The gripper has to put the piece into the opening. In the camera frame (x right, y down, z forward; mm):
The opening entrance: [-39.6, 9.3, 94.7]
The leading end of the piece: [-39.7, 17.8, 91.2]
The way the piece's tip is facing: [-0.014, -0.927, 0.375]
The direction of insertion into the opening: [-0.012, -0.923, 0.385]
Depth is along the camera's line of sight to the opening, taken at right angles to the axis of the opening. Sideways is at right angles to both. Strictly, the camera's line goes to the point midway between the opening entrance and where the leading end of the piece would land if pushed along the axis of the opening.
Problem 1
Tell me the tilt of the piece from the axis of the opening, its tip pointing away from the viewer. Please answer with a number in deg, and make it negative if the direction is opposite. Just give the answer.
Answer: -0.5

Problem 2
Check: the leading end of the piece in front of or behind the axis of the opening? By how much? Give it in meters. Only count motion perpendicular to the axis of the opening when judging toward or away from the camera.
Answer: 0.0001 m behind

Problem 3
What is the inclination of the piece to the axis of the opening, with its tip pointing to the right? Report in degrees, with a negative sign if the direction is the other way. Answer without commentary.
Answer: -0.4
